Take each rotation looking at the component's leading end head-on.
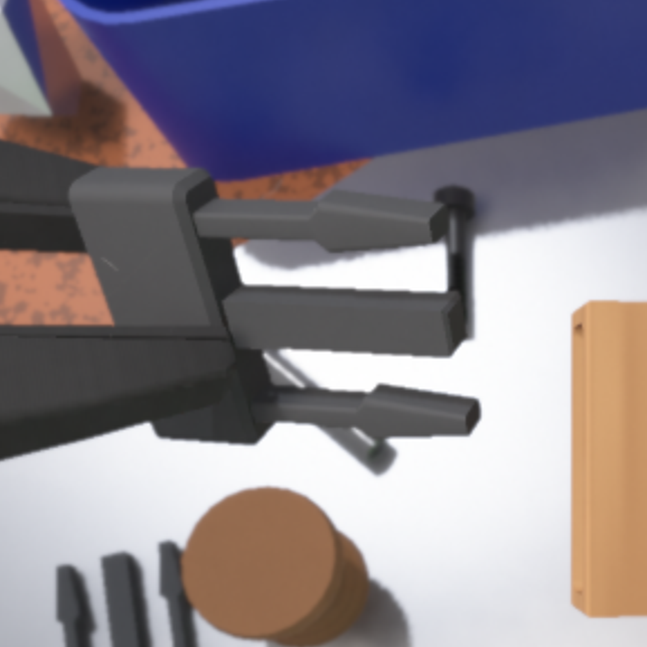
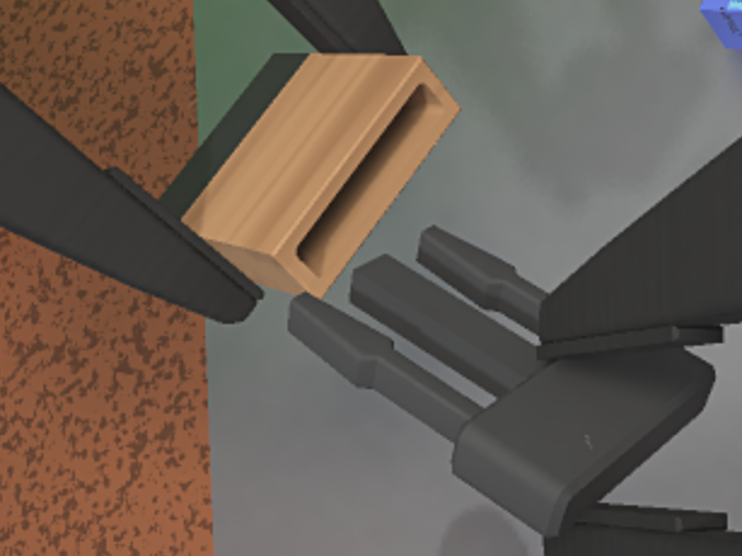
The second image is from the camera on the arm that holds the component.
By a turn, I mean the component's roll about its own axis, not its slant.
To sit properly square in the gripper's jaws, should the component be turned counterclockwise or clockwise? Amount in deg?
counterclockwise, 30°
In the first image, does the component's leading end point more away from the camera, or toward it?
toward
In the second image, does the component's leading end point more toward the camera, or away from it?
away
